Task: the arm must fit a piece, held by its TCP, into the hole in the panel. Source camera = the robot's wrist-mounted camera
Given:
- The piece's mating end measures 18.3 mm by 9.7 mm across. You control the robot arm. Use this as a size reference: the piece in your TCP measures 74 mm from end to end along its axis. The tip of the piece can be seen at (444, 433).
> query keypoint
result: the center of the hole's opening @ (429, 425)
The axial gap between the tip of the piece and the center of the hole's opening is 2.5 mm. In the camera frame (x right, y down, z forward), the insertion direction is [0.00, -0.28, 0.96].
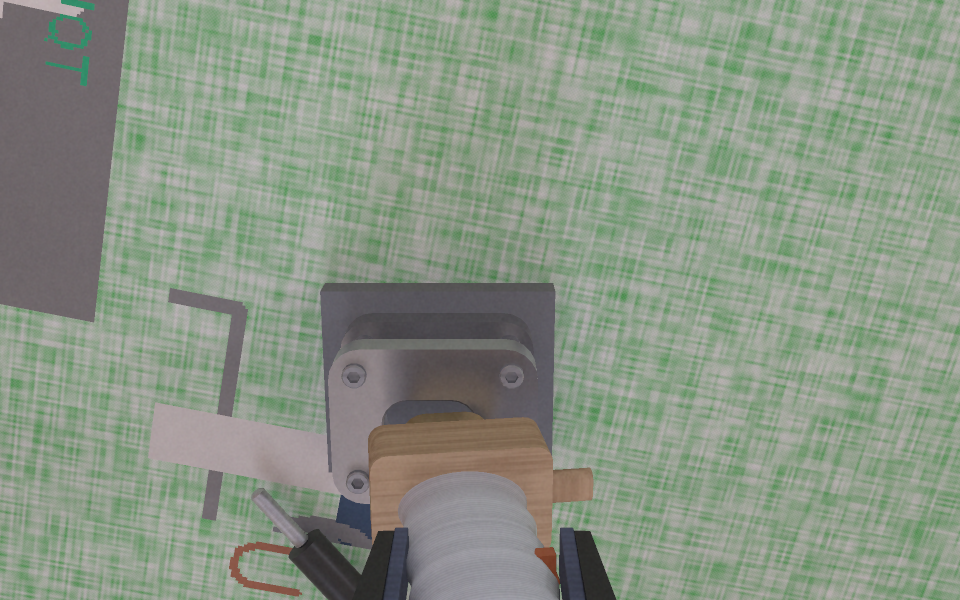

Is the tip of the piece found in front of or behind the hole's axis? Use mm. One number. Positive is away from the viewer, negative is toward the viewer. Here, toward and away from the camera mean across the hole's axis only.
0.2
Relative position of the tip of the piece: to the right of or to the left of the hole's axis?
right
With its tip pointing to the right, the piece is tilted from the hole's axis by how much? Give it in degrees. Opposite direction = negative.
-7.9
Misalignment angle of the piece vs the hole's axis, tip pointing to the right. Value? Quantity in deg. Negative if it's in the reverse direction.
-7.9
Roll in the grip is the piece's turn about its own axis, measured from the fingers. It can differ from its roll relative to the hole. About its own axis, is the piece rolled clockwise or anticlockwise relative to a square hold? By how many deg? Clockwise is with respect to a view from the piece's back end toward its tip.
0.0°
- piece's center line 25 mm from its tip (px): (458, 489)
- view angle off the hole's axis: 23.8°
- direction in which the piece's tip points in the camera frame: [-0.14, -0.28, 0.95]
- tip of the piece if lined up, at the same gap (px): (429, 430)
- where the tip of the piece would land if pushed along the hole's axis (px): (445, 428)
